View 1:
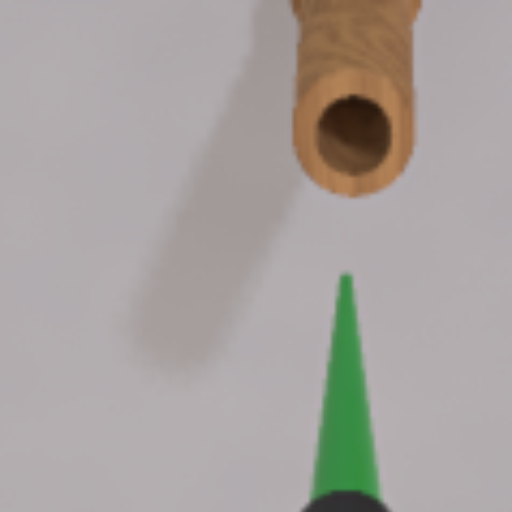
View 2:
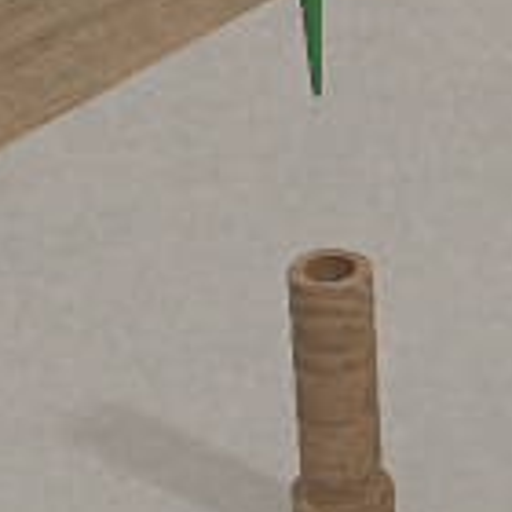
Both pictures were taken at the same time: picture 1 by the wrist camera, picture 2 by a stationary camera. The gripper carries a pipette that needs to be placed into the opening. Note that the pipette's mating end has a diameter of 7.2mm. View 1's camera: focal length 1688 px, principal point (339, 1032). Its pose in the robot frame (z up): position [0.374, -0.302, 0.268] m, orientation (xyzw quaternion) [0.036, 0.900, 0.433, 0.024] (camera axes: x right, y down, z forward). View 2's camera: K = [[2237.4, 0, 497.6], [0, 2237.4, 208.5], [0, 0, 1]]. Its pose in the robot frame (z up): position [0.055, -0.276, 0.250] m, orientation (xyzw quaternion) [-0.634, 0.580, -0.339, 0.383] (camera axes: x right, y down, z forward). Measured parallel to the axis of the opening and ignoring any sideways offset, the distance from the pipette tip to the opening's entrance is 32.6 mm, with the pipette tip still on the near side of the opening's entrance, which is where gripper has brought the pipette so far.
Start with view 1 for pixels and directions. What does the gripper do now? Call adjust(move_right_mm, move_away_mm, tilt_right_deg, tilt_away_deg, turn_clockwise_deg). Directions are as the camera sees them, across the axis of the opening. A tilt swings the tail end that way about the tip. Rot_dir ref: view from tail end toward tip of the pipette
adjust(0.6, -0.6, -1, 0, 0)
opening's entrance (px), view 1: (353, 136)
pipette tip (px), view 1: (345, 278)
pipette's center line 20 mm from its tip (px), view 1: (345, 379)
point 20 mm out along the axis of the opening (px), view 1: (352, 216)
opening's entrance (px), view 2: (329, 268)
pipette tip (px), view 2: (317, 95)
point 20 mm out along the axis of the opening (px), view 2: (323, 165)
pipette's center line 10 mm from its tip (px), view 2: (313, 39)
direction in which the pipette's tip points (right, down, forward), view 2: [0.02, 0.87, 0.49]
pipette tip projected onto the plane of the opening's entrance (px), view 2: (327, 266)
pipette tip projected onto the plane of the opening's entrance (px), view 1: (348, 141)
